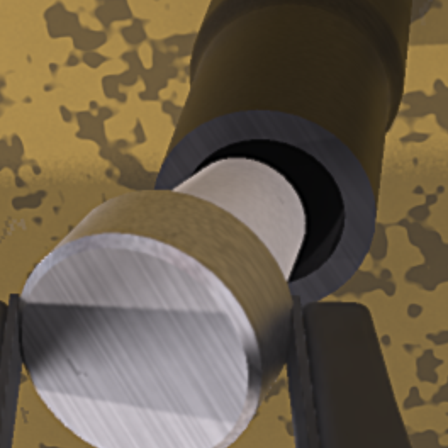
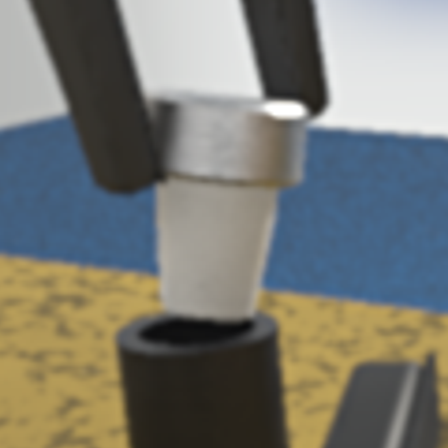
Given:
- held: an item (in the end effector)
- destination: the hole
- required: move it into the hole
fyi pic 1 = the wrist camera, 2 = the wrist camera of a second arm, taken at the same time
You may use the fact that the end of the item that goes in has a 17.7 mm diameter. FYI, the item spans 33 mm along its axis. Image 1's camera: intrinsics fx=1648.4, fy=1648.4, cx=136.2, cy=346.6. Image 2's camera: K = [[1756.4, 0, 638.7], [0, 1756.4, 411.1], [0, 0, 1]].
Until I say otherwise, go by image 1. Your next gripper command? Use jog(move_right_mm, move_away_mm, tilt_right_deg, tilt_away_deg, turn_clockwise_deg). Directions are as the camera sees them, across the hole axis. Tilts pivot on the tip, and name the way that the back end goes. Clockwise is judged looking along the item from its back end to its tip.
jog(1.9, 0.5, 12, -1, 0)
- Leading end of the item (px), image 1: (244, 217)
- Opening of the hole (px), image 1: (262, 214)
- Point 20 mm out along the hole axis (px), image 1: (241, 303)
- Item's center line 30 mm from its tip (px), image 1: (142, 345)
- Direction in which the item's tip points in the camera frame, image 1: [0.37, -0.47, 0.80]
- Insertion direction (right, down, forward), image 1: [0.17, -0.52, 0.84]
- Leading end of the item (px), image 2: (207, 310)
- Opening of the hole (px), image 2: (197, 329)
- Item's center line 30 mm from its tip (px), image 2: (223, 115)
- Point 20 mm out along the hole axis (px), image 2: (182, 202)
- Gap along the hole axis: 3 mm
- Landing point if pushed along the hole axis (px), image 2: (209, 327)
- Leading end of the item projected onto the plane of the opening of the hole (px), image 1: (247, 205)
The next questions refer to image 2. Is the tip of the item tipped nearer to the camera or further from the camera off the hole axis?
Nearer
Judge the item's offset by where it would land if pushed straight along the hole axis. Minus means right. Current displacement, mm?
-2 mm
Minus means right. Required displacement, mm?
2 mm
